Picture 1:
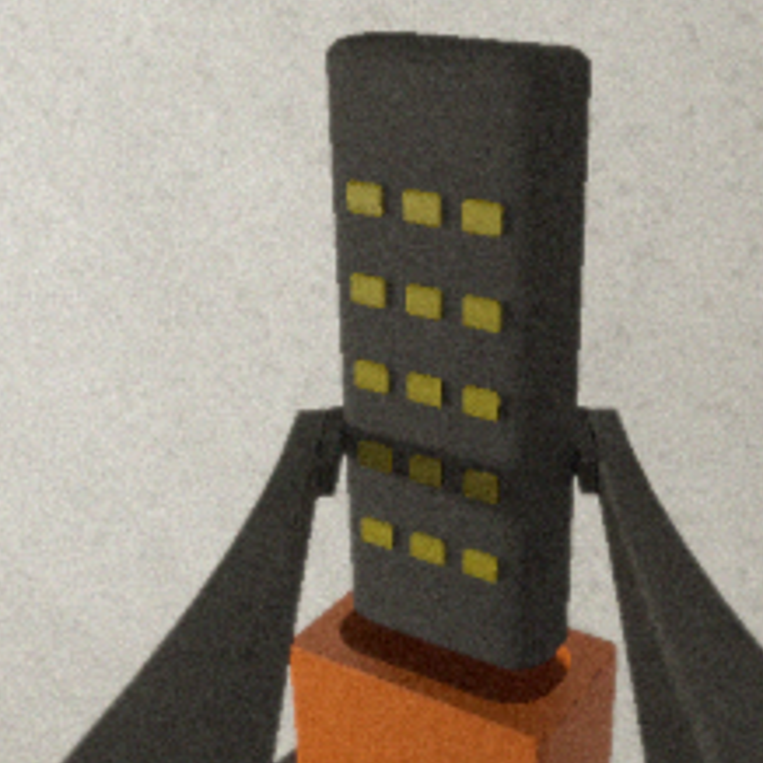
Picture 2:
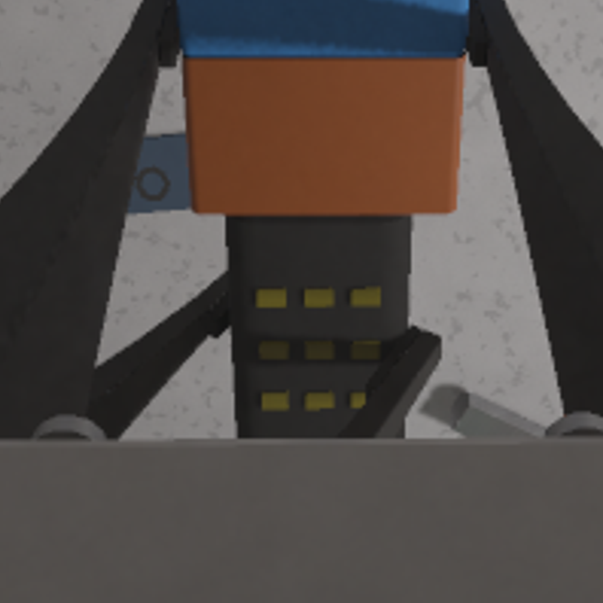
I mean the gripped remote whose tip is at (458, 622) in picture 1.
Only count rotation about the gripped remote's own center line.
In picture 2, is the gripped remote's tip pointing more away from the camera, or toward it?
toward

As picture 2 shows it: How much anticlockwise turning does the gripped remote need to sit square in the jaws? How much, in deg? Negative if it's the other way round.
-31

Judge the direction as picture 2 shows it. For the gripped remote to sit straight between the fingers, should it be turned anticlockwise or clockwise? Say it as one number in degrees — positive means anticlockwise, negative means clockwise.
-31

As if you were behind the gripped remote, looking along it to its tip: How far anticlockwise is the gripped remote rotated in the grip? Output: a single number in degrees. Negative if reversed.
-31

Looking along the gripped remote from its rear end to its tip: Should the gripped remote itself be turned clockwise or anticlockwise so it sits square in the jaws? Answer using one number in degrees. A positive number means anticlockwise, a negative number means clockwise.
+31
